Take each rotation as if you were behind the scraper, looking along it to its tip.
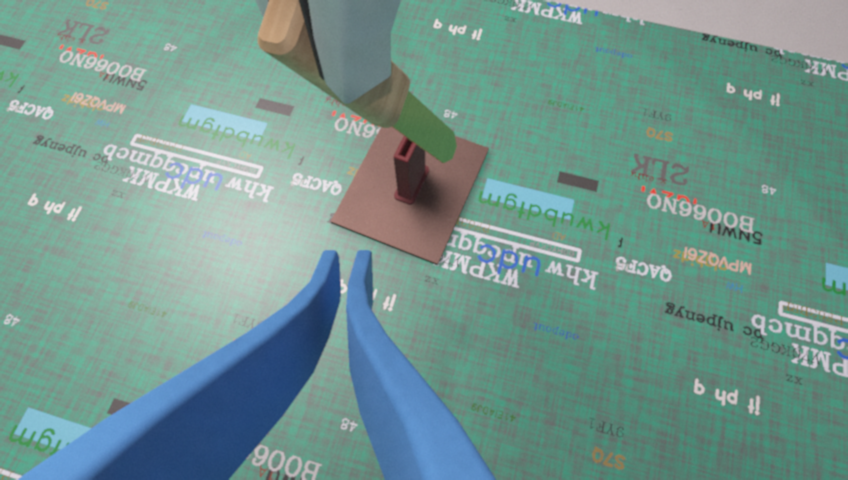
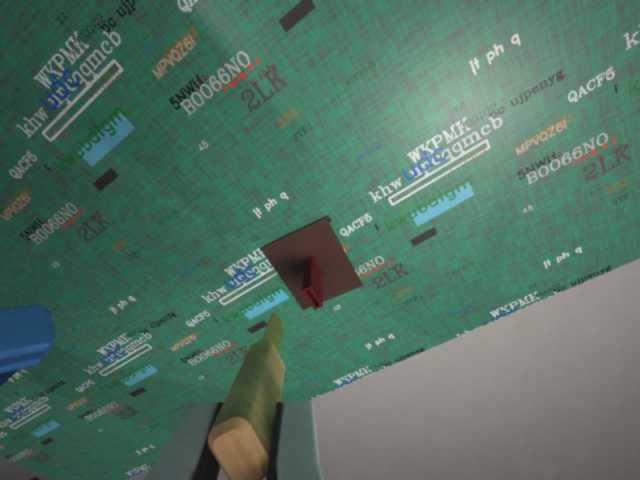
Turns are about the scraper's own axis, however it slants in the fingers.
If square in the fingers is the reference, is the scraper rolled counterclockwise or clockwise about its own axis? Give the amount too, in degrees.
counterclockwise, 28°
